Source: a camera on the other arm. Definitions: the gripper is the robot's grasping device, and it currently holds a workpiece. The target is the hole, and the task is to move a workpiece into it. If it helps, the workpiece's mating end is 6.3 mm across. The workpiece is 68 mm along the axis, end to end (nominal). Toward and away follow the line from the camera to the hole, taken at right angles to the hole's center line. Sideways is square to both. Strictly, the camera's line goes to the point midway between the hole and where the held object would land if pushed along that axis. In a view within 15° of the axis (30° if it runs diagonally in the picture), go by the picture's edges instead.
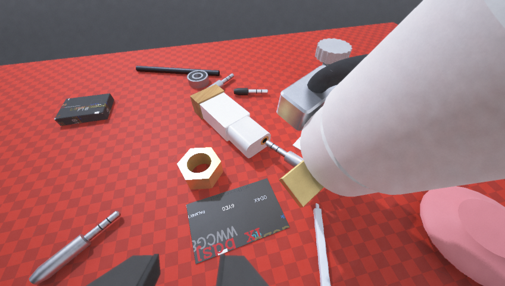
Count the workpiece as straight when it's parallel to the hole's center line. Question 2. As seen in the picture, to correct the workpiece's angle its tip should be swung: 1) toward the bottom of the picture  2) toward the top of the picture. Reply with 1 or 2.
2
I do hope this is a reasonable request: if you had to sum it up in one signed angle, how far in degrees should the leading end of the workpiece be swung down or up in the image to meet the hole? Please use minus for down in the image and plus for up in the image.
+6°
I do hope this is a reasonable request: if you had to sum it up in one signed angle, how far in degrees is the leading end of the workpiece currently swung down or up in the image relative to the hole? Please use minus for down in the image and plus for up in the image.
-6°
